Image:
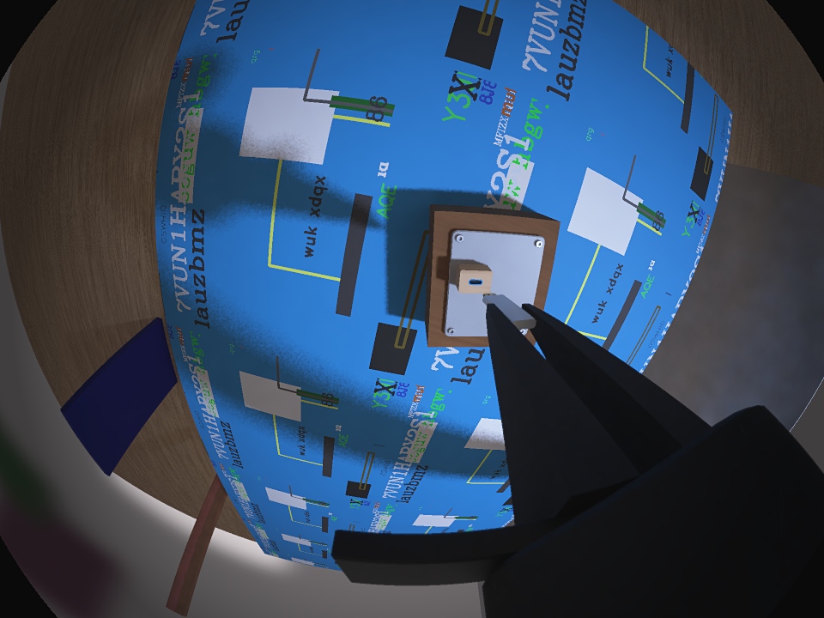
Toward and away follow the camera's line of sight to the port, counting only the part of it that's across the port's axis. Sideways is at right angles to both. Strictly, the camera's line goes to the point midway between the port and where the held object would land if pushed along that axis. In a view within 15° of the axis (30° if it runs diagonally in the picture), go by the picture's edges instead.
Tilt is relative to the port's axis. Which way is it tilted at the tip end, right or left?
left
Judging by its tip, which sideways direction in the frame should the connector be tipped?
Right
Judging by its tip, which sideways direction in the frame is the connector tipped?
Left
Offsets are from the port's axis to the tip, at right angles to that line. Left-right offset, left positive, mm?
-3.2 mm
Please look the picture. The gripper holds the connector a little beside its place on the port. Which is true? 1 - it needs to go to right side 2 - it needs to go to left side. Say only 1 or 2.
2
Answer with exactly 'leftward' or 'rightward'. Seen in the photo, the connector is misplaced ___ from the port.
rightward
